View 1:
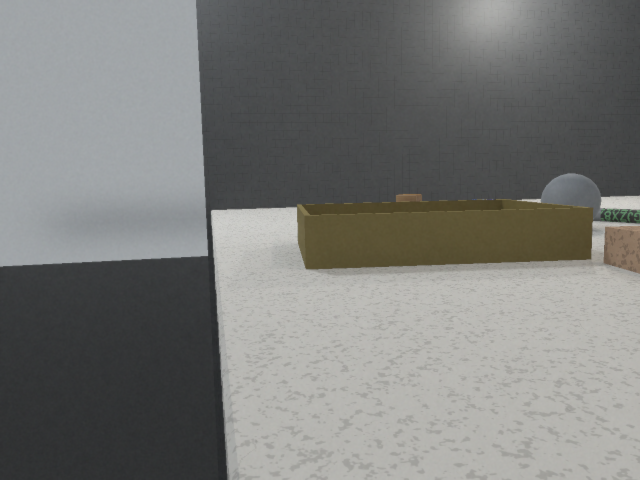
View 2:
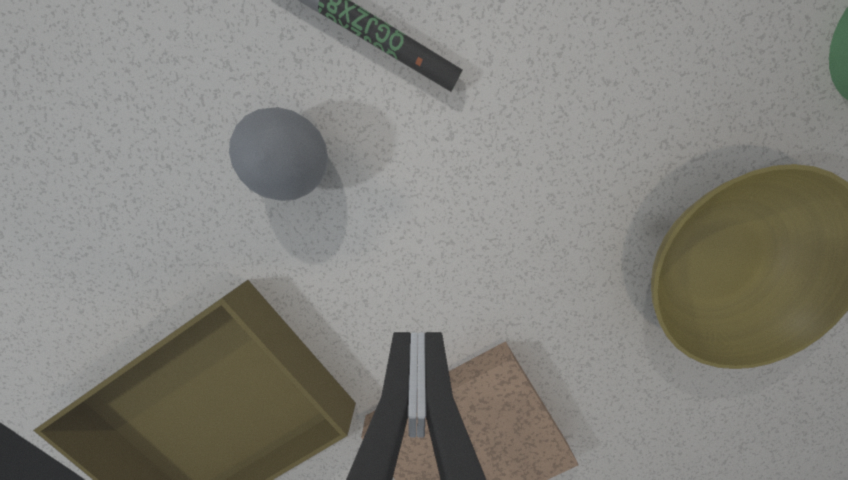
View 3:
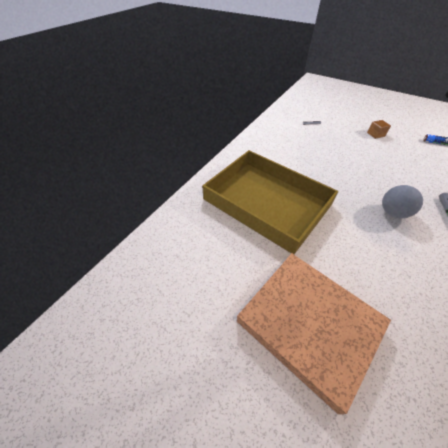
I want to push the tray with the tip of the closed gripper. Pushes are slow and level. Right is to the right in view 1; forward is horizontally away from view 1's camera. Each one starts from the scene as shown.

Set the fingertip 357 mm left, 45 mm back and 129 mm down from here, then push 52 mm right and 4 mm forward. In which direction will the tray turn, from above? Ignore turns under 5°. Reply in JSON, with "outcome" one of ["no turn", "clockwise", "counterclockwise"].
{"outcome": "no turn"}

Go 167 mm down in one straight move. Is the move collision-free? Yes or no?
No

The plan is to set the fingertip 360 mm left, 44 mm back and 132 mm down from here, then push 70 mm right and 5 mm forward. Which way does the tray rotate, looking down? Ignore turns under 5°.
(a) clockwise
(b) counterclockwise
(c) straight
c

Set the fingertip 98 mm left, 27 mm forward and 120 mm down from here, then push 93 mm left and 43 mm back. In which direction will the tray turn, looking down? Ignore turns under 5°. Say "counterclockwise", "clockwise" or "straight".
straight

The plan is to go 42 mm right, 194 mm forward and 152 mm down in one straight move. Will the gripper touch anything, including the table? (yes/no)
yes
